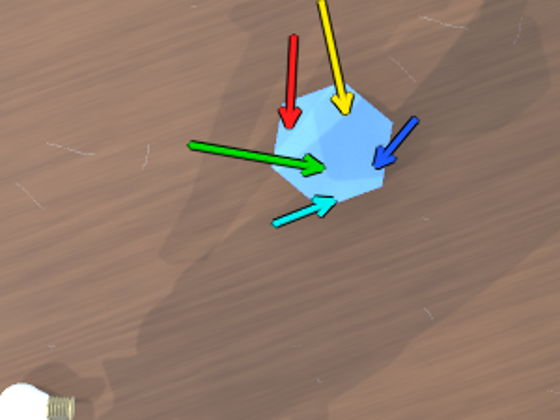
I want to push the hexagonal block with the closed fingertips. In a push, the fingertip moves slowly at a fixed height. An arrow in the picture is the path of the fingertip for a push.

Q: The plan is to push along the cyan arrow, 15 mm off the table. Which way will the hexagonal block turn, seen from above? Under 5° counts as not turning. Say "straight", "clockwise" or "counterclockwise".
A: counterclockwise
